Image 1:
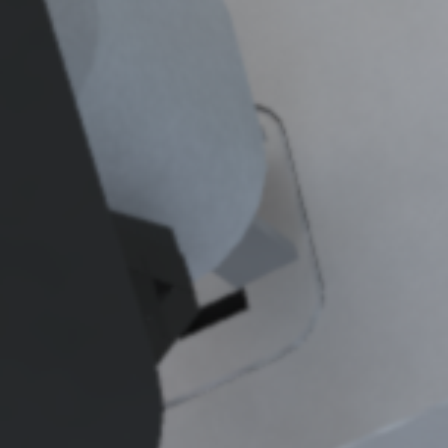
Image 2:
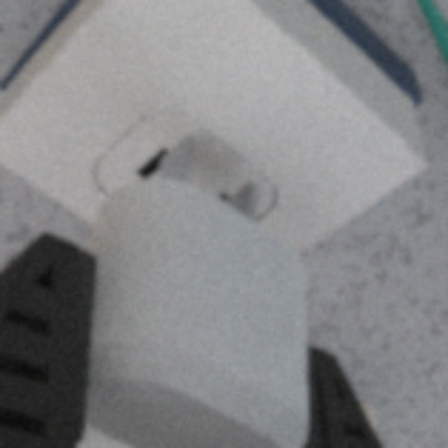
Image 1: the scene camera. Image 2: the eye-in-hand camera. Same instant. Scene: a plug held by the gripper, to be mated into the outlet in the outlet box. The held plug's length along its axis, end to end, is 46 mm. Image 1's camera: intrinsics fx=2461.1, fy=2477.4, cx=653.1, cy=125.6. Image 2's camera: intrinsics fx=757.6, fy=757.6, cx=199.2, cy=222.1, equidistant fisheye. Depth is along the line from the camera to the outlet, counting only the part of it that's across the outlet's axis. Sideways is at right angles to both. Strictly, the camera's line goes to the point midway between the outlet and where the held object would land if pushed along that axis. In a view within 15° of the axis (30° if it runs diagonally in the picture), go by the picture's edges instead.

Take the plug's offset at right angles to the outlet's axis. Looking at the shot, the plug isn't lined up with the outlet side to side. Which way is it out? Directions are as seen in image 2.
Right
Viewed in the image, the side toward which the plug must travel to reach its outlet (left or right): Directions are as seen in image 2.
Left
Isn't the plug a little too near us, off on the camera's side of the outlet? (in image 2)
Yes
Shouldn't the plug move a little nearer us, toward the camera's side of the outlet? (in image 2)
No
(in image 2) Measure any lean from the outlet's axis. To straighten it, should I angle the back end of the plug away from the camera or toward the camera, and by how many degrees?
Toward the camera, 2 degrees
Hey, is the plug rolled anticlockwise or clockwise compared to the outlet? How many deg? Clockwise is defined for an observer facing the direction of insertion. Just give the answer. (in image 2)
1 degree anticlockwise
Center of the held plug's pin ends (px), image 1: x=252, y=208
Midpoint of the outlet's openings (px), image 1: x=198, y=254
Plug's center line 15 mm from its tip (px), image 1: x=165, y=141
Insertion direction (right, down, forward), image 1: [0.34, 0.43, 0.84]
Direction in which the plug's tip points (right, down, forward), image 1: [0.35, 0.40, 0.85]
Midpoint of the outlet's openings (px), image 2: x=184, y=186
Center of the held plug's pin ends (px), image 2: x=210, y=170
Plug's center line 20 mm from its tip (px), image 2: x=200, y=266
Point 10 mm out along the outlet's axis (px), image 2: x=178, y=228
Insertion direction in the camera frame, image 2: [0.08, -0.67, 0.74]
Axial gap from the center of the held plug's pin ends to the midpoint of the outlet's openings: 2.3 mm
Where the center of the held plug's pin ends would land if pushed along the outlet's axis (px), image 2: x=211, y=161
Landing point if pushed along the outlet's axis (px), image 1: x=264, y=218
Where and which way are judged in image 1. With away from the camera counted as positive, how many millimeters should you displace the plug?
3.2 mm
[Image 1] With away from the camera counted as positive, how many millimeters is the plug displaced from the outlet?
-3.2 mm
